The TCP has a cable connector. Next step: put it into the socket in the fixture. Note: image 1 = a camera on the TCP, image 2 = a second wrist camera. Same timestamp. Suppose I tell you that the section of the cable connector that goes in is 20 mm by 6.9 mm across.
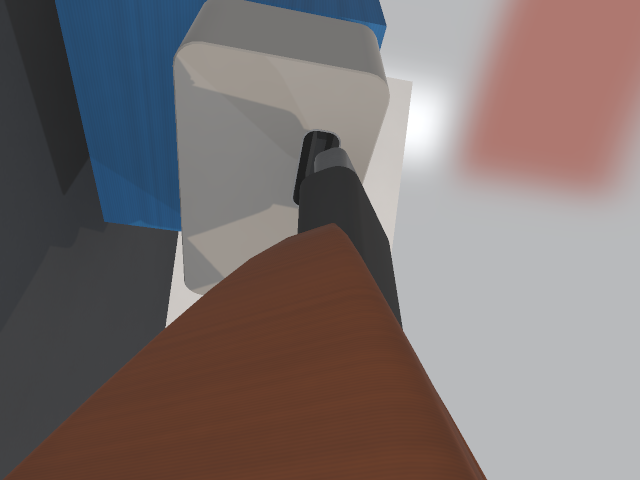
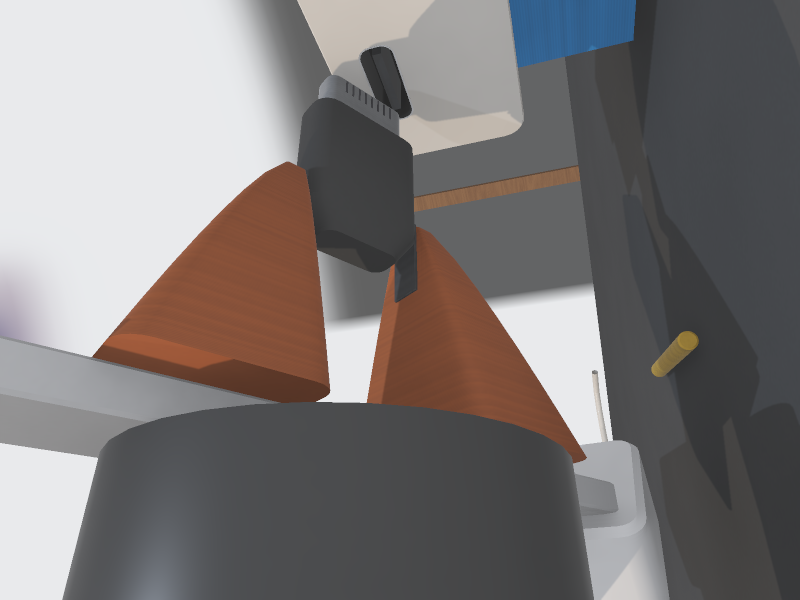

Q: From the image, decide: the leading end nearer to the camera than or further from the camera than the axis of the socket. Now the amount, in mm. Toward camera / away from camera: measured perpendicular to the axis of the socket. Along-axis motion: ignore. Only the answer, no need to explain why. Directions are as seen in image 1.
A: 1.2 mm further
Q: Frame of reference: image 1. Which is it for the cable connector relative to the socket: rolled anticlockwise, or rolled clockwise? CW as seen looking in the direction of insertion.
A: Anticlockwise
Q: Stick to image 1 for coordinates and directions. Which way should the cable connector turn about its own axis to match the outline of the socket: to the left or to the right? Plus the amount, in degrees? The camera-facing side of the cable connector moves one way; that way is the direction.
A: 35 deg right
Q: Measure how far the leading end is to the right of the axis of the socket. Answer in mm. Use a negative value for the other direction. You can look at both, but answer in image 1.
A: 6.5
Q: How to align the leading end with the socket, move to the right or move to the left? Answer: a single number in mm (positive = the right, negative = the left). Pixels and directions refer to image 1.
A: -6.5
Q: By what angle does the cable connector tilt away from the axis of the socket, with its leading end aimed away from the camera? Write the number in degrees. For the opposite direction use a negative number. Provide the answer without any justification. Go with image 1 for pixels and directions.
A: 0
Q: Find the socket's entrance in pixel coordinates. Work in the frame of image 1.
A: (314, 172)
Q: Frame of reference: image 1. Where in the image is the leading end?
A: (345, 185)
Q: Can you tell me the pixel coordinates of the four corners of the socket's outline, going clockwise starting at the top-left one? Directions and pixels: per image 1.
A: (305, 128), (341, 134), (322, 209), (291, 205)
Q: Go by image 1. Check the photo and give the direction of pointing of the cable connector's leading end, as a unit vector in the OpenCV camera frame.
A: [0.00, -0.71, 0.70]
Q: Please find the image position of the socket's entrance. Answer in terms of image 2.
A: (387, 85)
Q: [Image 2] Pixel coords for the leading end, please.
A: (360, 103)
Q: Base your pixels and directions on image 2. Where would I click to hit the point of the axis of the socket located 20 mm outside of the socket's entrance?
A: (386, 149)
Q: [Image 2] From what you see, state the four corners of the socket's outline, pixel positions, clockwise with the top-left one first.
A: (356, 52), (389, 43), (414, 115), (385, 122)
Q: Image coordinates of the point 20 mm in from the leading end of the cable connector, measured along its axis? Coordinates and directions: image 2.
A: (357, 168)
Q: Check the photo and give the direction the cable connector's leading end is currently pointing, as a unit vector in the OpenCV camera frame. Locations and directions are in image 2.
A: [-0.01, -0.86, 0.50]
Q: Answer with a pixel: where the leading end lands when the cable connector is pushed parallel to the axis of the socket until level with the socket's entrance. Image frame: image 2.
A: (360, 93)
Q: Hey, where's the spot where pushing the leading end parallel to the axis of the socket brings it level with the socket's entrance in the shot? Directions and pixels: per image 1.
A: (344, 175)
